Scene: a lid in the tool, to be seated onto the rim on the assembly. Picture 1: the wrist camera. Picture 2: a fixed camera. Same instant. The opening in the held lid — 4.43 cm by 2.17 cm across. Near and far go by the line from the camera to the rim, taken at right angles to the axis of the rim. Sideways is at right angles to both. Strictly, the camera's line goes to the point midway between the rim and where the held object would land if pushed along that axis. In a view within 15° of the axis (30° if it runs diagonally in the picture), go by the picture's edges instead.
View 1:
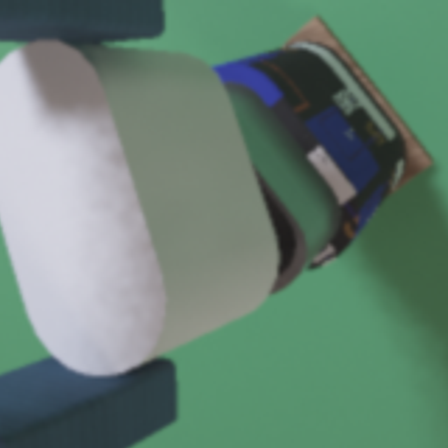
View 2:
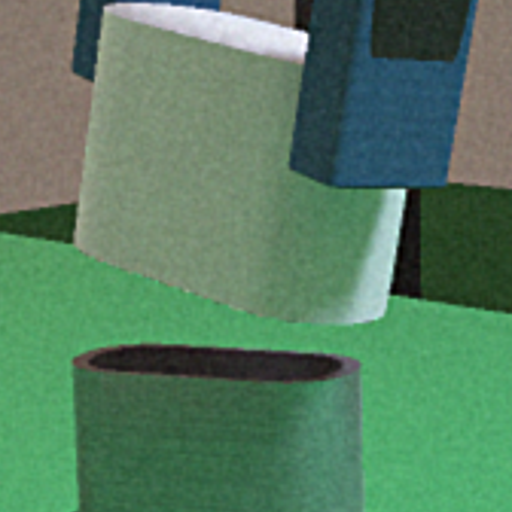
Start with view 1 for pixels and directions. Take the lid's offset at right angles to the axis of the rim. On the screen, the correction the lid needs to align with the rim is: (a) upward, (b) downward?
(b) downward

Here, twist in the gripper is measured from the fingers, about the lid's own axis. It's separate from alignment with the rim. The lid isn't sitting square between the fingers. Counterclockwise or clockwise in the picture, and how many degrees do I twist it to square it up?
Clockwise, 19°

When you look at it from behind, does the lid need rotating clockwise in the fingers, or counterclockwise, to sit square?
clockwise

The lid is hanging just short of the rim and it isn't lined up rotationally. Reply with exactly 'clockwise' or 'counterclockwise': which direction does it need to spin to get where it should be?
counterclockwise

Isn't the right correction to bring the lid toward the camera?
No

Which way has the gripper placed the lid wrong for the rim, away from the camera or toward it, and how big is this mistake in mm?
Toward the camera, 3.6 mm.

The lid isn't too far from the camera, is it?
No, it isn't.

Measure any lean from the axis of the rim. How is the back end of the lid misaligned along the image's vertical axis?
Tilted up

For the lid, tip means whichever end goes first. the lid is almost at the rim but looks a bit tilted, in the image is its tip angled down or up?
its tip is angled down.

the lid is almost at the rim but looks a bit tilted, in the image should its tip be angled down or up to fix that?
its tip should be angled up.
